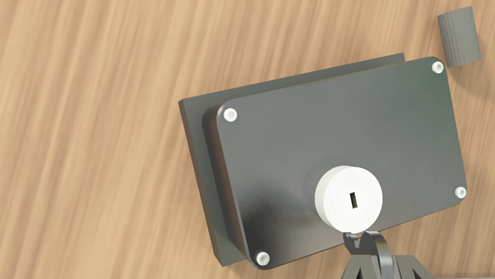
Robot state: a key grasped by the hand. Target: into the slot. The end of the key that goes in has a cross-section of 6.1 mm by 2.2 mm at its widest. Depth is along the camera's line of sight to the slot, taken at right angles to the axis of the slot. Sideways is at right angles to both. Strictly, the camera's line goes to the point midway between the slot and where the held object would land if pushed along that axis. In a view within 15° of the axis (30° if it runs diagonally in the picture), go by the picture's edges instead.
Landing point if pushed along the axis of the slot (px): (337, 230)
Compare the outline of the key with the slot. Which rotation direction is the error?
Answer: Clockwise
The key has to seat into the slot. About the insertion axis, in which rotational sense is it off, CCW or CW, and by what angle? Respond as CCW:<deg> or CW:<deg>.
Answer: CW:13
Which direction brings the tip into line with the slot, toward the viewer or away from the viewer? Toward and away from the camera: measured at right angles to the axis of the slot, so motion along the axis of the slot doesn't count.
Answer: Away
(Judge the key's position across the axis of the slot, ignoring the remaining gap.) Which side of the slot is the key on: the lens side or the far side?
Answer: the lens side
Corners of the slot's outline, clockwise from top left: (349, 193), (354, 191), (358, 207), (352, 209)
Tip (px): (345, 234)
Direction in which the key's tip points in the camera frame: [-0.01, -0.08, 1.00]
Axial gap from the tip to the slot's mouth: 6.4 mm
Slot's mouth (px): (353, 200)
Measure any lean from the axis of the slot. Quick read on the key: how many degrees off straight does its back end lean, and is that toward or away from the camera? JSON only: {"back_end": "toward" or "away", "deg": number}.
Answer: {"back_end": "toward", "deg": 13}
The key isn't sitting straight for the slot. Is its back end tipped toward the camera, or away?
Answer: Toward
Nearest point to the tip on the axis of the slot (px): (362, 203)
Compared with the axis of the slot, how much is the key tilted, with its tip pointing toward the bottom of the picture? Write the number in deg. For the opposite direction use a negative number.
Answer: -9
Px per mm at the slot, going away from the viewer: 2.3
